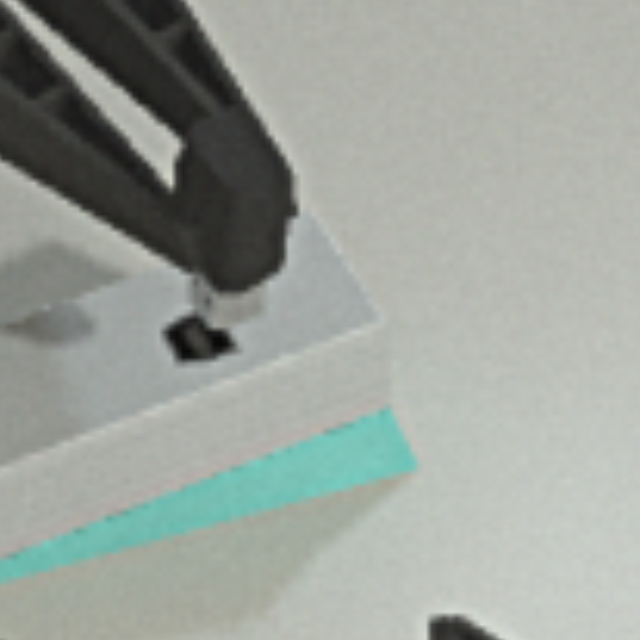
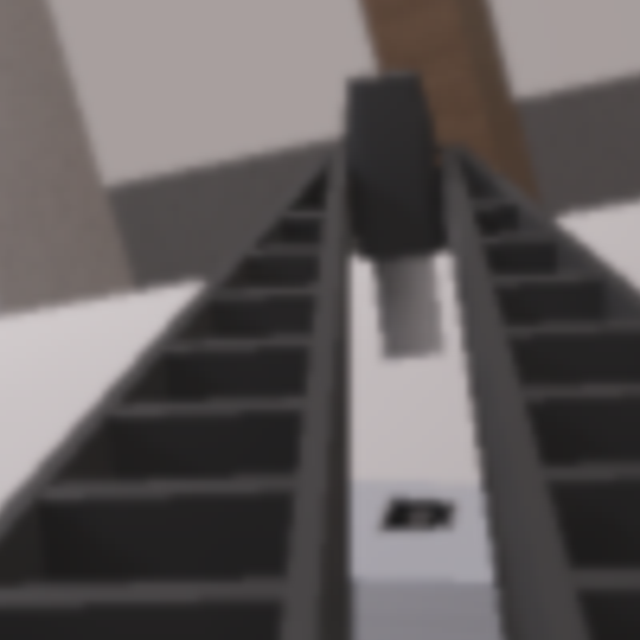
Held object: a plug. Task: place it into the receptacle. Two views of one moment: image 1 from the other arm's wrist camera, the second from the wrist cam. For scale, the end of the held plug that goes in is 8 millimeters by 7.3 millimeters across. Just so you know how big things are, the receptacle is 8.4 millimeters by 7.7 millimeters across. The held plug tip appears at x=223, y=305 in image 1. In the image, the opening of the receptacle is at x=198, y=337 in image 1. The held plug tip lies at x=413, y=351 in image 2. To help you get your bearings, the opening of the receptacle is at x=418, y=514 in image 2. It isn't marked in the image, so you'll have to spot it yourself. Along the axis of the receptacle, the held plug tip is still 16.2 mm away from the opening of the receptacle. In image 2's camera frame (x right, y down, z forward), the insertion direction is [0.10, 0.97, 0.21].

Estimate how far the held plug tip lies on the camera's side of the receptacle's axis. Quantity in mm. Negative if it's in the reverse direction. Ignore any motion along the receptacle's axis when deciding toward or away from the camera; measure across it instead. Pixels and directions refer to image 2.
-9.2

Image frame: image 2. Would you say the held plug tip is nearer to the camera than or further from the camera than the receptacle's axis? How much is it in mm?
Further, 9.2 mm

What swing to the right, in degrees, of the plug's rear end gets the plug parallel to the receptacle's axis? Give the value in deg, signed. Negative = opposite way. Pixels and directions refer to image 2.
+2

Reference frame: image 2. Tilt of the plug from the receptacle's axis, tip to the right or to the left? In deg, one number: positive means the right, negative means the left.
+2

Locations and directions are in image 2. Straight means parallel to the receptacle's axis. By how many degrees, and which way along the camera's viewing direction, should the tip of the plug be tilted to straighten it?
7° away from the camera

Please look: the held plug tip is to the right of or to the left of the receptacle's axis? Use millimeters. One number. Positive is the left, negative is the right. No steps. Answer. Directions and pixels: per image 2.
-0.9

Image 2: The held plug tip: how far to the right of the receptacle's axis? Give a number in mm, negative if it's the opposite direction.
+0.9

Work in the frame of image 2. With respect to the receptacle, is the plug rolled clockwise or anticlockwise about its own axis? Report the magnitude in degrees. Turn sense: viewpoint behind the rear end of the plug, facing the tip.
Can't tell exactly from this view: somewhere between 12° clockwise and 20° anticlockwise. A closer look or another angle would help.

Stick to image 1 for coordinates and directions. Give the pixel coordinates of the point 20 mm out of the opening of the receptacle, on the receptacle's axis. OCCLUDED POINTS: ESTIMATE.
x=189, y=241

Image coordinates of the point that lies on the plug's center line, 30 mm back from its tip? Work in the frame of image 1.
x=234, y=160

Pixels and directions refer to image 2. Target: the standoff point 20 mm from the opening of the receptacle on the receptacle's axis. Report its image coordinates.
x=405, y=349

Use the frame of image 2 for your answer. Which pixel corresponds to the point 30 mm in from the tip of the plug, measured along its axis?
x=385, y=98

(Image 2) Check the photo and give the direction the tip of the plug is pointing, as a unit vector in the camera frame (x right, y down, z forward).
[0.12, 0.99, 0.08]

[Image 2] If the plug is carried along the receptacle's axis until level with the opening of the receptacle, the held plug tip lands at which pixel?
x=423, y=479

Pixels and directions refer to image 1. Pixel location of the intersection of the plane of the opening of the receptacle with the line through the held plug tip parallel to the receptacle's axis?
x=229, y=381

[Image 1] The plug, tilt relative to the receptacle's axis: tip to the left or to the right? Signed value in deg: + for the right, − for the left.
-5

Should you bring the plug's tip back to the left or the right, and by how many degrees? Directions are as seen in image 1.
The right, 5°
